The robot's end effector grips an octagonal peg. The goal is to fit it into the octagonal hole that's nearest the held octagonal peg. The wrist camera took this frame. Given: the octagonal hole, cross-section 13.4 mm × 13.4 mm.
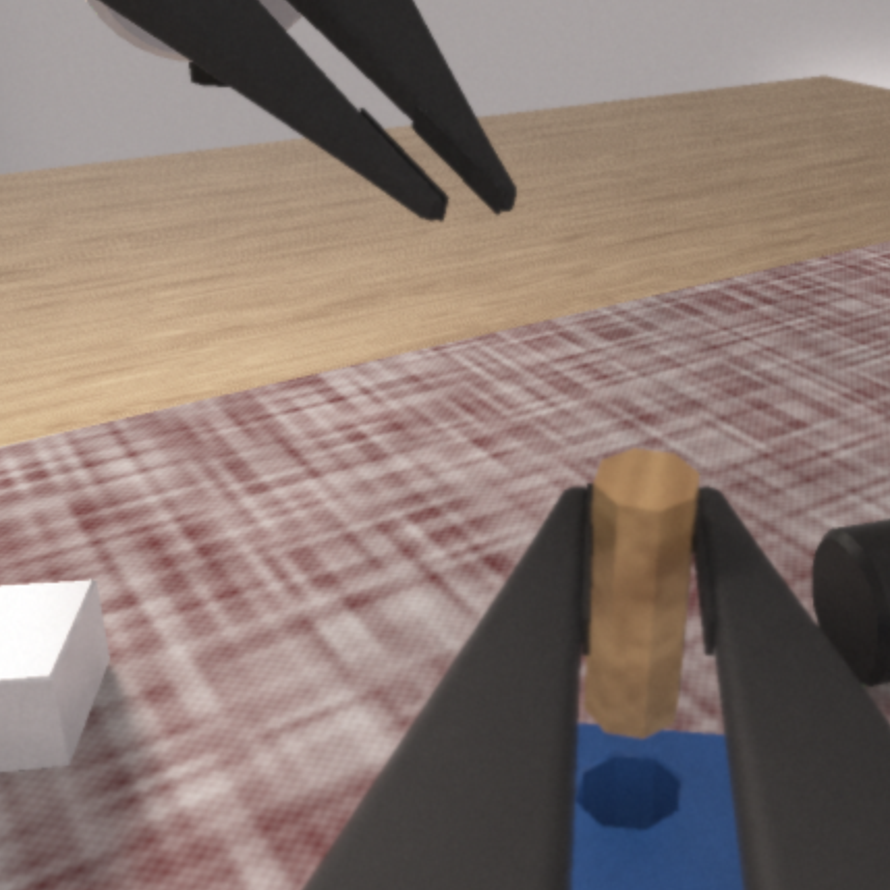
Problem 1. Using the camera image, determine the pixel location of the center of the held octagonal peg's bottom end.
(632, 701)
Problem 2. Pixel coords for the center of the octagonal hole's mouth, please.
(629, 789)
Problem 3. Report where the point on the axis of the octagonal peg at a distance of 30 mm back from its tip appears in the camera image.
(644, 520)
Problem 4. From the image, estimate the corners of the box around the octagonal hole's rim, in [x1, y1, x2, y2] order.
[577, 753, 680, 827]
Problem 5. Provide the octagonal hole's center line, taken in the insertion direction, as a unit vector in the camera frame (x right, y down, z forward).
[-0.01, 0.93, 0.37]
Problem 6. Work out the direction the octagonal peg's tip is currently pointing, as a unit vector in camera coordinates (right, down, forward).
[-0.05, 0.88, 0.48]
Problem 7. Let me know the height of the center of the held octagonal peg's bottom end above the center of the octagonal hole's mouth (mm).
10.8 mm
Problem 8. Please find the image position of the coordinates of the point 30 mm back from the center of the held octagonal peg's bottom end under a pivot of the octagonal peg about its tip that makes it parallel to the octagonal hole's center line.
(635, 504)
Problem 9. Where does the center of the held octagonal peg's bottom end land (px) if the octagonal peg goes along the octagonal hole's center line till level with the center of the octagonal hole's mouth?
(631, 766)
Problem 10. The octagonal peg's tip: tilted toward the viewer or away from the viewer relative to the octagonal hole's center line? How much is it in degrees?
Away, 7 deg
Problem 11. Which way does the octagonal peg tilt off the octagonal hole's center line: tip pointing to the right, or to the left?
Left
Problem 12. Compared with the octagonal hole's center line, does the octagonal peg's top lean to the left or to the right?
Right
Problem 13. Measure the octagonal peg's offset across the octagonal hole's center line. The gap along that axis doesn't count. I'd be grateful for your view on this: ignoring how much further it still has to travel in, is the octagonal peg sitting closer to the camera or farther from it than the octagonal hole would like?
farther
